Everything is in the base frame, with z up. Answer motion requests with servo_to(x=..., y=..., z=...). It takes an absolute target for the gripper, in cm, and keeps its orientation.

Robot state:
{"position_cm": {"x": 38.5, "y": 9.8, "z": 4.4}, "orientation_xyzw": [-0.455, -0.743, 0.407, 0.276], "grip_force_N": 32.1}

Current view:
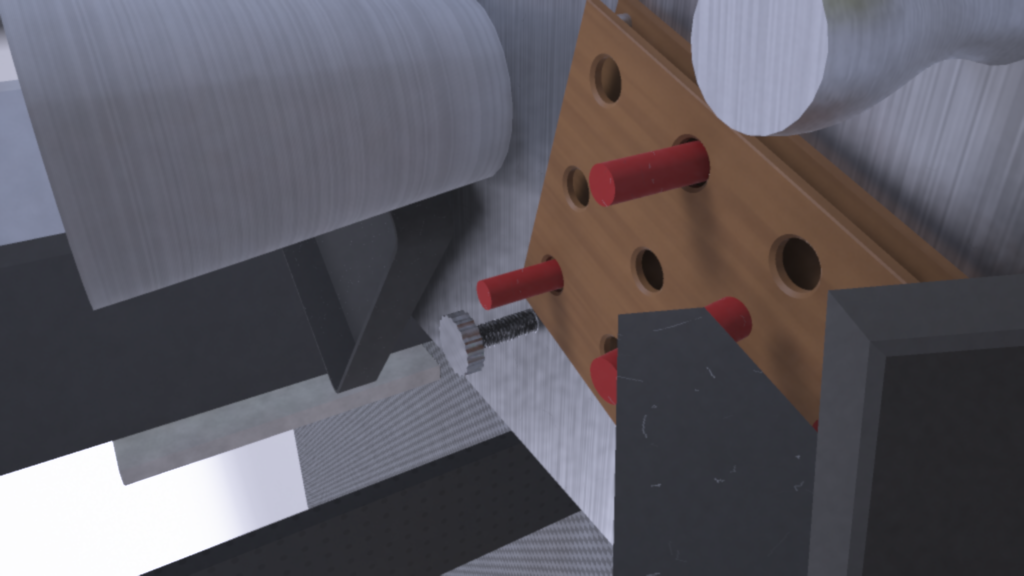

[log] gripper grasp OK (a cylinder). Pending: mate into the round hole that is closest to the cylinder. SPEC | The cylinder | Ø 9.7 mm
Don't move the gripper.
servo_to(x=38.5, y=9.8, z=4.4)
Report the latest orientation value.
[-0.455, -0.743, 0.407, 0.276]
